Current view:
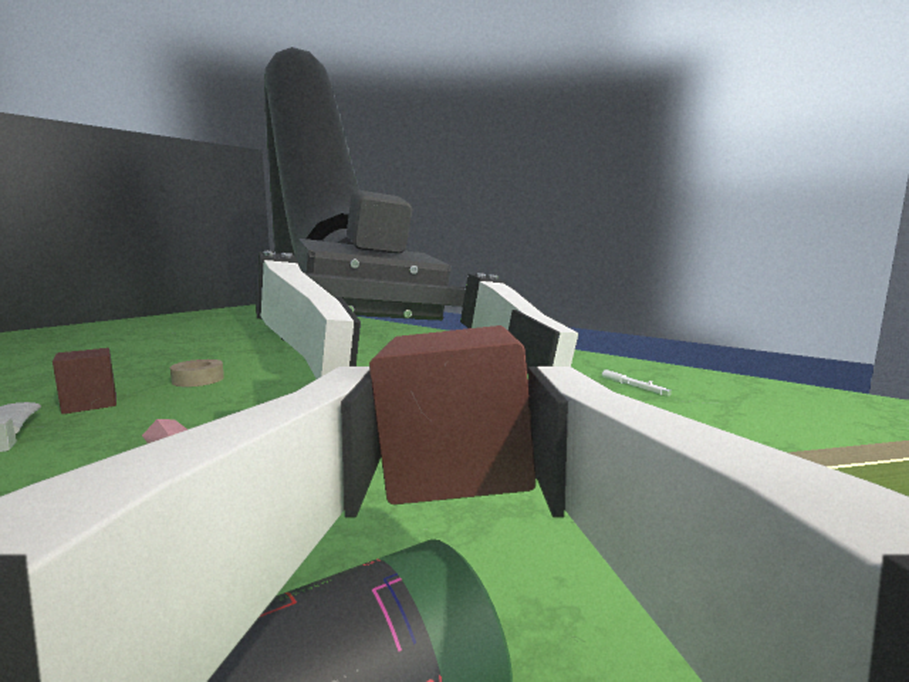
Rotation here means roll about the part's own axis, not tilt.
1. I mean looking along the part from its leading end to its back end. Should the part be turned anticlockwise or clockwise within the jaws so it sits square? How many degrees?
Anticlockwise, 6°

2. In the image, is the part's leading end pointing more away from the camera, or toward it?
Away

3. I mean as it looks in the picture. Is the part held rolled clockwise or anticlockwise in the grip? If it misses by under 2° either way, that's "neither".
Anticlockwise

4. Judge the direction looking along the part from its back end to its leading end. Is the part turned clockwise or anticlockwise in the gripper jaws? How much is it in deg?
Anticlockwise, 6°
